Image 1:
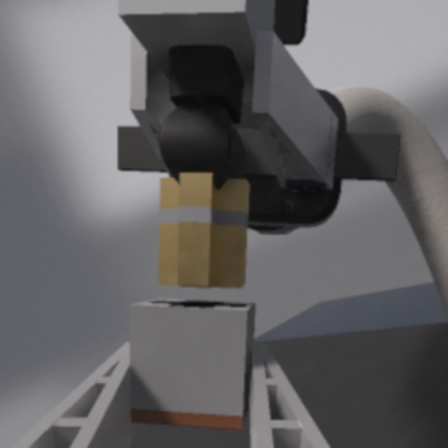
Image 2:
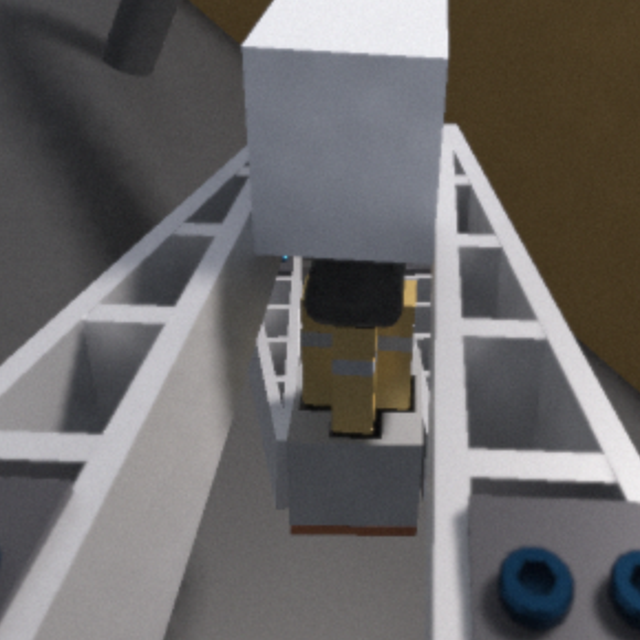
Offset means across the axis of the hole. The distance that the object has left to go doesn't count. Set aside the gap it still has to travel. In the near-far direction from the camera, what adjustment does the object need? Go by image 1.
Move it nearer the camera.

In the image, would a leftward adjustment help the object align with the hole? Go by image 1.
Yes
